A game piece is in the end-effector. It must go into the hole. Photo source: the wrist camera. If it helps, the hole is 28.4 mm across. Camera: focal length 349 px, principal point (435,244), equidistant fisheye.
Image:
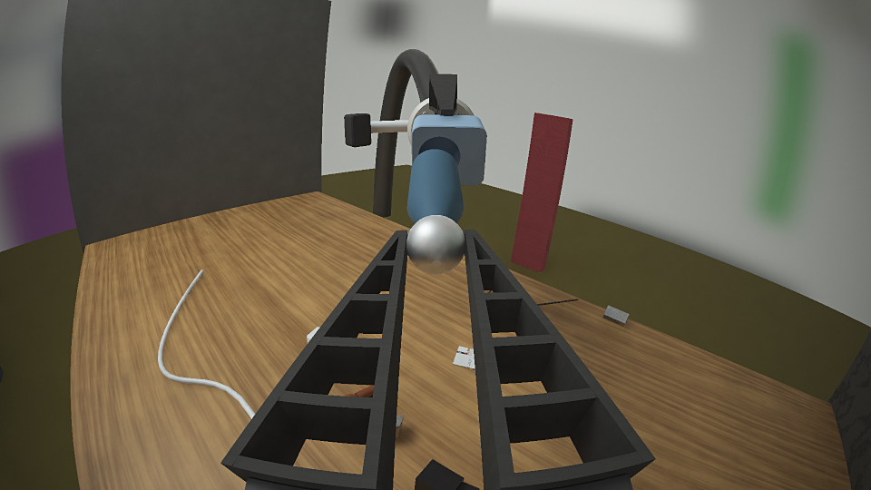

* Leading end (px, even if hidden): (434,170)
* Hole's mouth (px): (439,156)
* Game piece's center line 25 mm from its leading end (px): (435,190)
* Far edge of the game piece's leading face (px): (435,189)
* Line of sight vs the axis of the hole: 21 deg
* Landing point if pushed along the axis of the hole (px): (434,153)
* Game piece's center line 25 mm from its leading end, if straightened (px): (434,188)
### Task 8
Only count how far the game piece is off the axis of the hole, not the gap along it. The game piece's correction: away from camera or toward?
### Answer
Away from the camera.
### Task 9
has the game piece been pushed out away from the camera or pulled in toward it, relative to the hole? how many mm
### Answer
pulled in toward the camera, 2 mm
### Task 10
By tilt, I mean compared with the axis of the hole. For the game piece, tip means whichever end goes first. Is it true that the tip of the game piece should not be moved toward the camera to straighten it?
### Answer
Yes
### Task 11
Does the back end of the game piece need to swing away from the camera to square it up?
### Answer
No
